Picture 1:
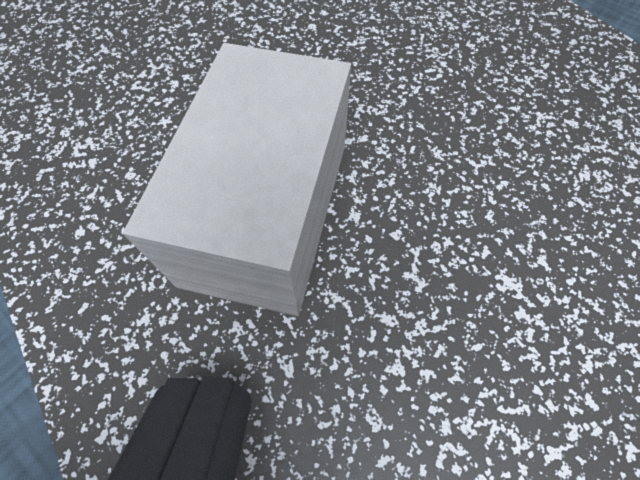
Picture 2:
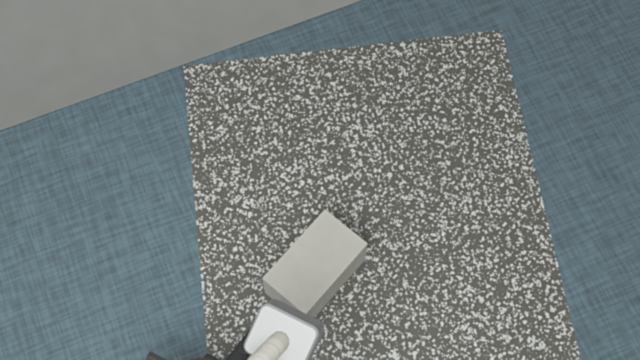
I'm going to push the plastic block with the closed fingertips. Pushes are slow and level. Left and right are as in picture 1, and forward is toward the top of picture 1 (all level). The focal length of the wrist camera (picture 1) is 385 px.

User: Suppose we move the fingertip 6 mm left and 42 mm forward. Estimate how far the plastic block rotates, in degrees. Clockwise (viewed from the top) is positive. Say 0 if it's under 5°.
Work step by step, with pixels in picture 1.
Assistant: The push goes from (203, 398) to (201, 259).
In picture 1, it goes mostly up.
The center of mass is at (260, 179). Projected to the push's height, it's at (263, 187).
The push's line passes left of the center of mass.
Pushing up, left of the center of mass, turns it clockwise.
Answer: 6
